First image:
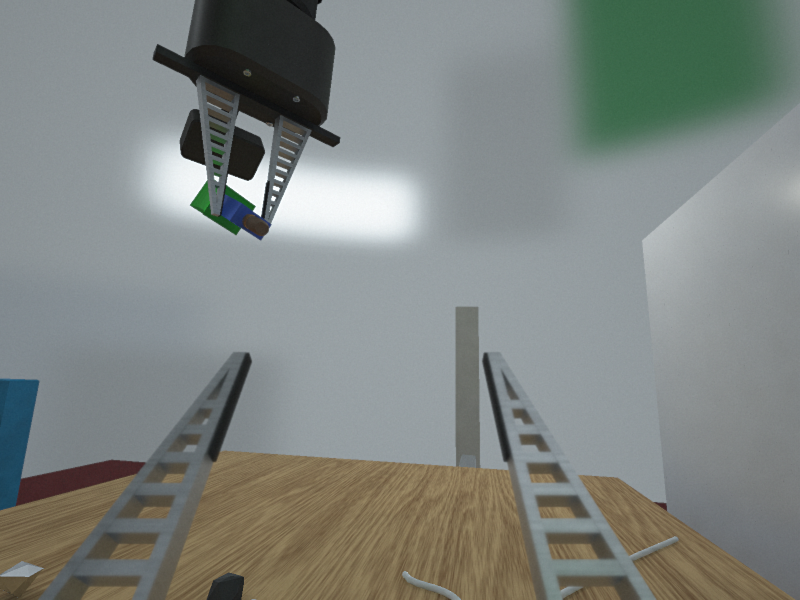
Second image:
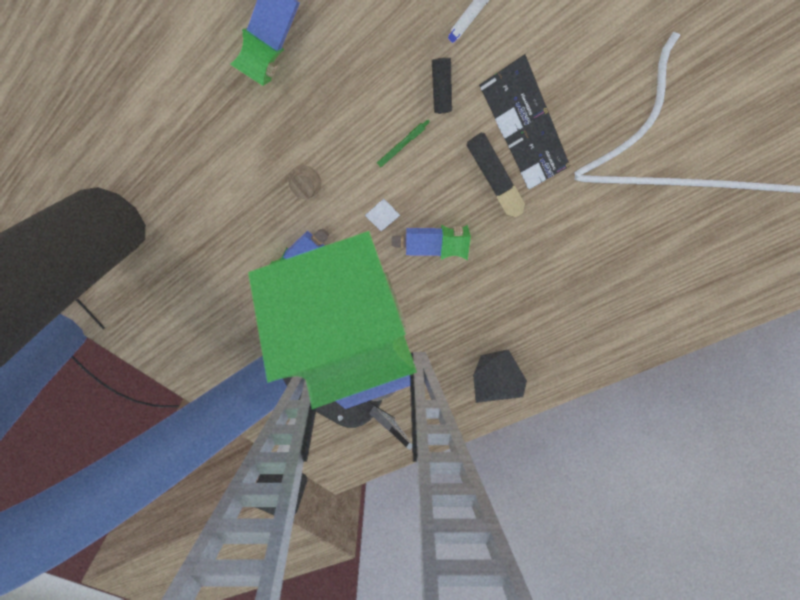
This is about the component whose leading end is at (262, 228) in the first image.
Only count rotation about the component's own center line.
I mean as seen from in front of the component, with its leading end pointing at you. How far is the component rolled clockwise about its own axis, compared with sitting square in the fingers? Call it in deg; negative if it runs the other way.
18
